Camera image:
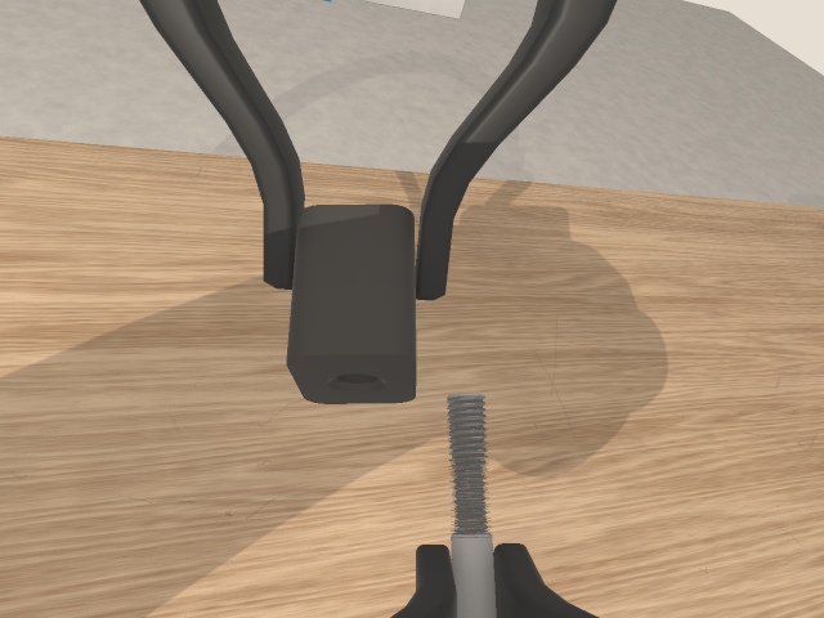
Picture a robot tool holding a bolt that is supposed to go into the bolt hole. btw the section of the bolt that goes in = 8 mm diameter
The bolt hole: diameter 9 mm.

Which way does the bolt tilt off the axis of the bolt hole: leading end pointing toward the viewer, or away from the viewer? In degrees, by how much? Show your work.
If it were straight, the bolt would be seen about 73° from end-on
It's seen about 81° from end-on
Its tail end leans 81 - 73 = 8° away from the viewer, so its leading end points toward the viewer
Answer: Toward, 8°

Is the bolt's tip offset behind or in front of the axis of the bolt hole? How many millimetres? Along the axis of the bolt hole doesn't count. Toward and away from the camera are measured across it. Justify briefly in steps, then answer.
Leading end at (465, 396), bolt hole at (356, 384)
Gap along the axis ≈ 3.4 mm
Pushed straight in, it lands at (465, 379)
Its miss has a component of 3.1 px toward the viewer
Scale that way ≈ 1.6 px/mm
Offset = 3.1 / 1.6 = 1.9 mm
Answer: In front, 1.9 mm

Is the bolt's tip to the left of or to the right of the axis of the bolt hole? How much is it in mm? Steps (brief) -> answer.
Leading end at (465, 396), bolt hole at (356, 384)
Gap along the axis ≈ 3.4 mm
Pushed straight in, it lands at (465, 379)
Its miss has a component of 108.2 px to the right
Scale that way ≈ 4.9 px/mm
Offset = 108.2 / 4.9 = 22.1 mm
Answer: Right, 22.1 mm
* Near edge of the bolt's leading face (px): (467, 392)
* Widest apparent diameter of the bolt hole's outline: 44 px
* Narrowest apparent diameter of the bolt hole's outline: 14 px
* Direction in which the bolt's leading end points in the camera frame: [-0.01, -0.95, 0.30]
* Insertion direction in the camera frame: [-0.01, -0.90, 0.43]
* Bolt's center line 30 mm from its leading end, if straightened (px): (474, 557)
